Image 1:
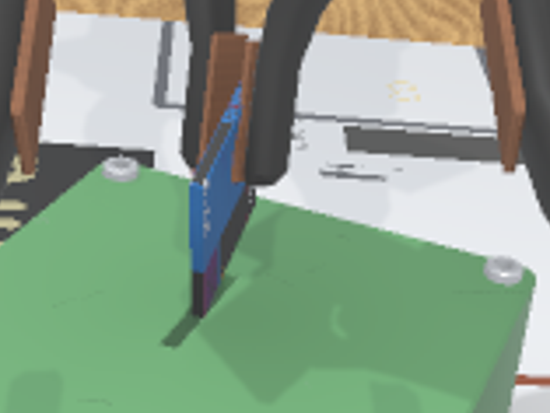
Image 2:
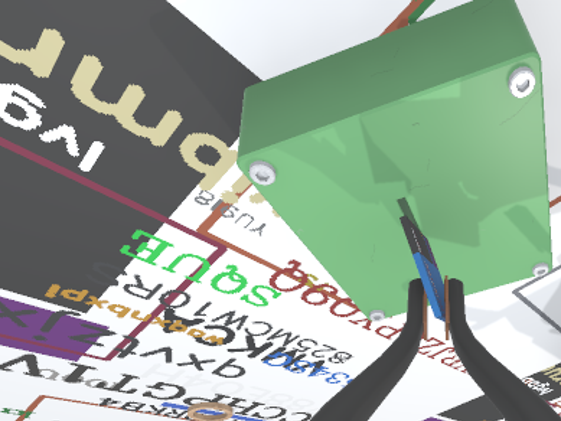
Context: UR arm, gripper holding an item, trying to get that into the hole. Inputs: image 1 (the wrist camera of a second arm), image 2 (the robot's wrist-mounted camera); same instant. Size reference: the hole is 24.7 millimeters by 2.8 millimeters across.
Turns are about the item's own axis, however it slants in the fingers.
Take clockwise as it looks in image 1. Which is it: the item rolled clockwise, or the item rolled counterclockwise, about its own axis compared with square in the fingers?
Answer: counterclockwise
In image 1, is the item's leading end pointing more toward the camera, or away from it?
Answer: away
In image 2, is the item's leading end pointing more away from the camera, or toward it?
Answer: away
